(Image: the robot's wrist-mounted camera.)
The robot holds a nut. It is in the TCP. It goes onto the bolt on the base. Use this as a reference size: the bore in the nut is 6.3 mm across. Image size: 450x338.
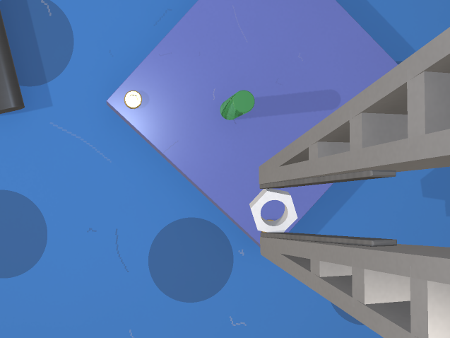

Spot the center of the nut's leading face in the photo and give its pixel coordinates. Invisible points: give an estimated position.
[271, 208]

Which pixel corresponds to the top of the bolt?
[244, 101]

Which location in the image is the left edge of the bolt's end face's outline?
[233, 101]

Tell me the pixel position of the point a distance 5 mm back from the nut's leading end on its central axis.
[274, 213]

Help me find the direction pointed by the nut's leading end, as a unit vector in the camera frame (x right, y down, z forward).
[0.08, -0.23, 0.97]

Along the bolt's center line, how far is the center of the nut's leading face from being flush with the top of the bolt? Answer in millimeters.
11.6 mm

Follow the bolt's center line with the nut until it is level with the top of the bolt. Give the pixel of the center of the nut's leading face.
[259, 205]

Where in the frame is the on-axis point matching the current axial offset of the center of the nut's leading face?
[255, 94]

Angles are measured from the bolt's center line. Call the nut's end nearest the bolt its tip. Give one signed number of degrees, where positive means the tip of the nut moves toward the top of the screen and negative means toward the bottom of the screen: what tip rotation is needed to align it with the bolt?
-9

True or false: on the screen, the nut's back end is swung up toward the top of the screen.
False

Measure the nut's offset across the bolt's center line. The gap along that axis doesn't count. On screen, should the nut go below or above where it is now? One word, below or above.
above
